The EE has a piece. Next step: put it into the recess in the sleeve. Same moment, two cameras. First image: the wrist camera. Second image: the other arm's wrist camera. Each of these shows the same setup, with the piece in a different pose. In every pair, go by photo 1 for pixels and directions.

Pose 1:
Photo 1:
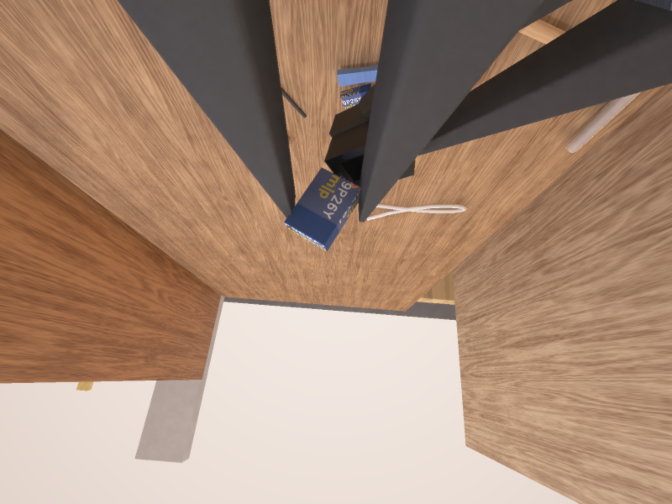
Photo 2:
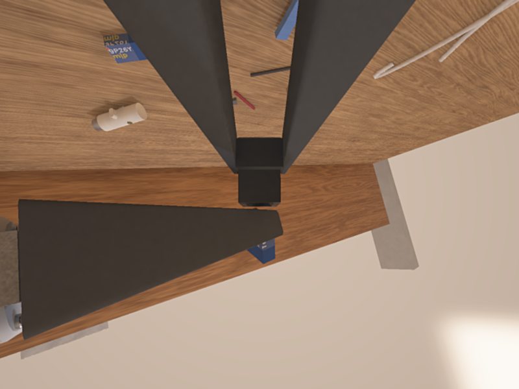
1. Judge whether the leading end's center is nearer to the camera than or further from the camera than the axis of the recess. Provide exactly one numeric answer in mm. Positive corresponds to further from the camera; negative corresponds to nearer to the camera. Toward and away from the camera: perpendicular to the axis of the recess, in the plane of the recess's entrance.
+8.0
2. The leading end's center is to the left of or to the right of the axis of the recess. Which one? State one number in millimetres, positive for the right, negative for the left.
-11.2
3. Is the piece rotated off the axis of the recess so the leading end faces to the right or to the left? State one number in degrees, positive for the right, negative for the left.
+18
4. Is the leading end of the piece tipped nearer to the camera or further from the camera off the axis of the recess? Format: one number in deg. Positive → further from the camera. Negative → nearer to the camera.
-20

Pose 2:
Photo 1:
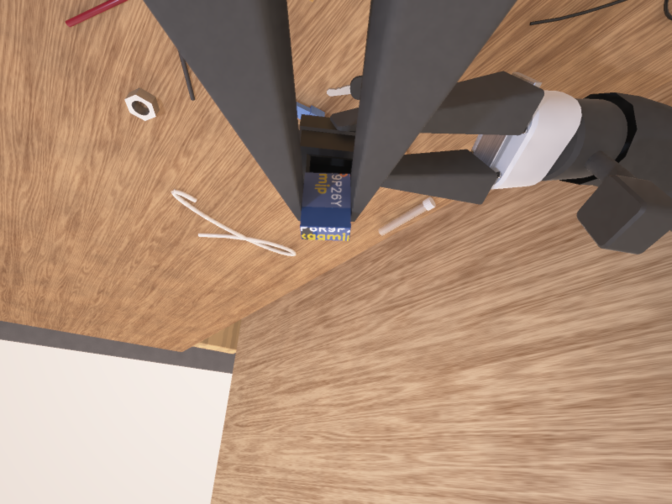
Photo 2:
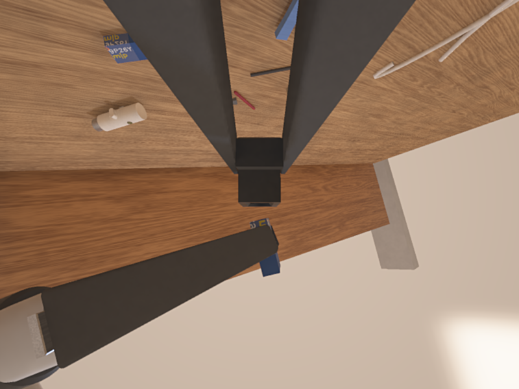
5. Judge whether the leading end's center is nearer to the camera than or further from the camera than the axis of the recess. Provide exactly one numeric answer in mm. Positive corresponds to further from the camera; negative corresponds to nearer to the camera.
-0.4
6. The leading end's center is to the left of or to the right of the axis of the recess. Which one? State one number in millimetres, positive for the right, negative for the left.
-2.8
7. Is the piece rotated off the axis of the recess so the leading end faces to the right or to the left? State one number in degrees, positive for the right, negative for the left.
+2
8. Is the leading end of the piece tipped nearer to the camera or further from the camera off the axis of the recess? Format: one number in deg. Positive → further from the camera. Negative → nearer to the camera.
-14

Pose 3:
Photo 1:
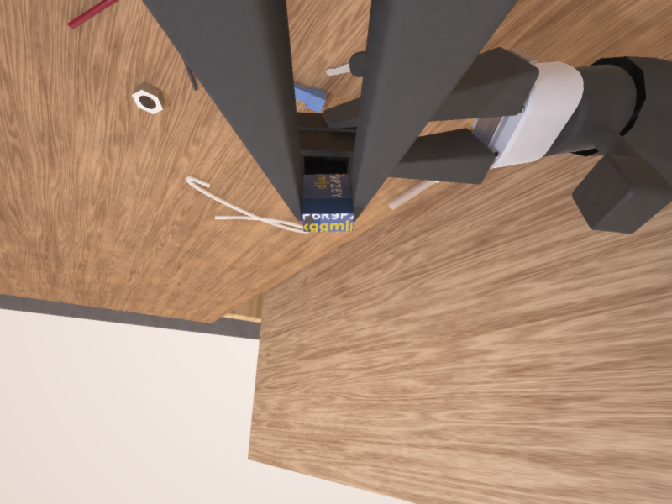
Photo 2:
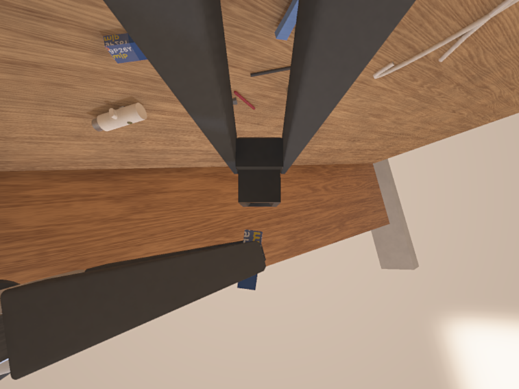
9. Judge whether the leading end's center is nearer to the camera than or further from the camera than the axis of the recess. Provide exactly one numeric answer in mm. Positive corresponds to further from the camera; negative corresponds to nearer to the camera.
-3.4
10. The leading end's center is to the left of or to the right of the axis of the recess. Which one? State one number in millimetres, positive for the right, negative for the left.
-0.1
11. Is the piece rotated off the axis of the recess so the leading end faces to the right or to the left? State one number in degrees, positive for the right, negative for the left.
-3
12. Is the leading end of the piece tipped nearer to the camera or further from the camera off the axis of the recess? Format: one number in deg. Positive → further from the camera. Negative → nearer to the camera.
+7

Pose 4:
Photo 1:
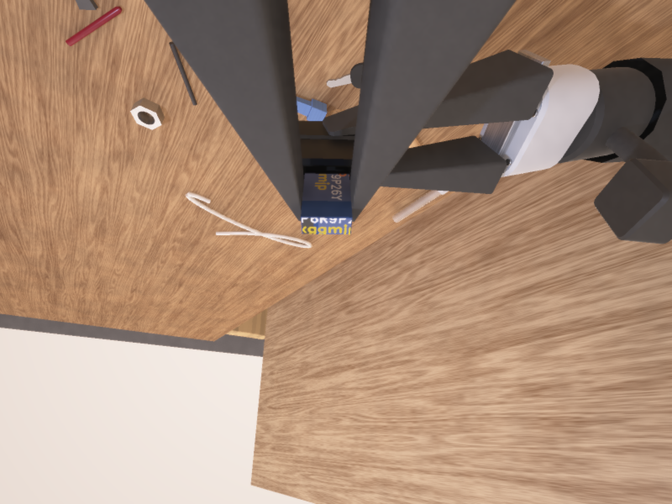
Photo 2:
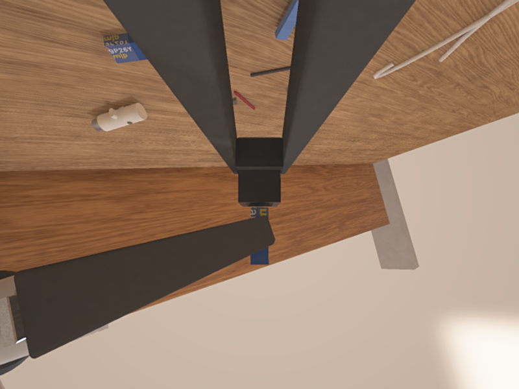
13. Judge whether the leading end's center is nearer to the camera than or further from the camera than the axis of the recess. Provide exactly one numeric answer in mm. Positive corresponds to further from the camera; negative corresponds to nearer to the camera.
0.0
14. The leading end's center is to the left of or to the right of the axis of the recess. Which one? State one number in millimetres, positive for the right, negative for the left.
0.0
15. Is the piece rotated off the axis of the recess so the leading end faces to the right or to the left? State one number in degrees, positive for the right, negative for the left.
0
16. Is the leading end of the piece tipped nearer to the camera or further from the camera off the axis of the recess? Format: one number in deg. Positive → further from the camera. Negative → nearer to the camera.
0

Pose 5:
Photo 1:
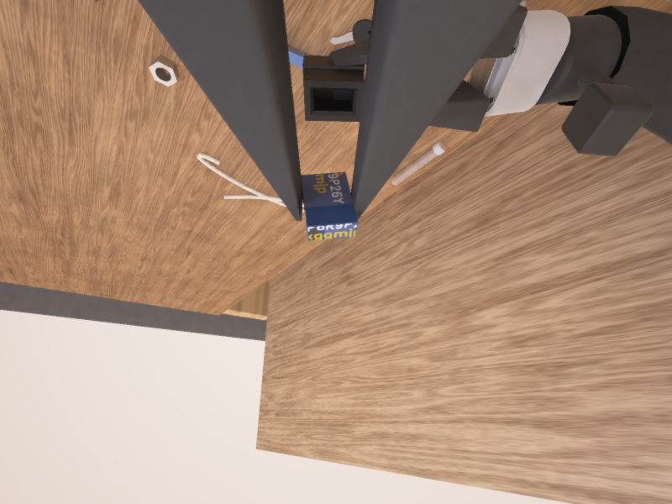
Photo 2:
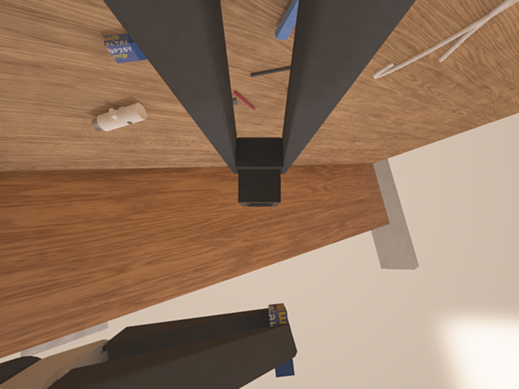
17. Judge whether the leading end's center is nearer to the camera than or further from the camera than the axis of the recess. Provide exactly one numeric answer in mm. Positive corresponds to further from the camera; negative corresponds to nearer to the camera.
+11.0
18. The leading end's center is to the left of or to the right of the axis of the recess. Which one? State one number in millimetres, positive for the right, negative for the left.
-5.6
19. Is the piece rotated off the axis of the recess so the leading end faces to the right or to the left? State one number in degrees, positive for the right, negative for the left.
-8
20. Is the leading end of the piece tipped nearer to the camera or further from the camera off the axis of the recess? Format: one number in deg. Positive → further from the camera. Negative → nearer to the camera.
-6
